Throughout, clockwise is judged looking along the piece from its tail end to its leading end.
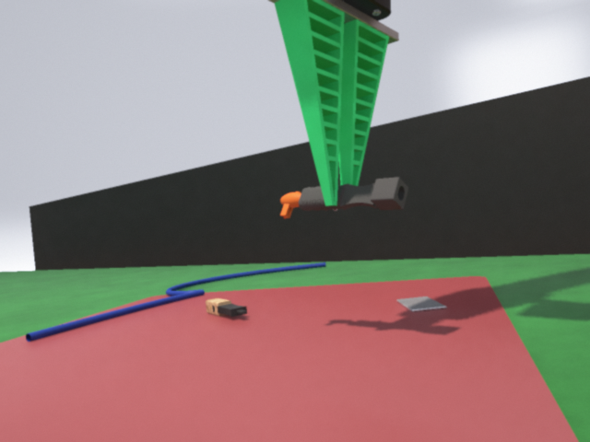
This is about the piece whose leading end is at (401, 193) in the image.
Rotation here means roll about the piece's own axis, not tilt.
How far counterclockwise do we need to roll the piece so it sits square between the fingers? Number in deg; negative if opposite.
-27
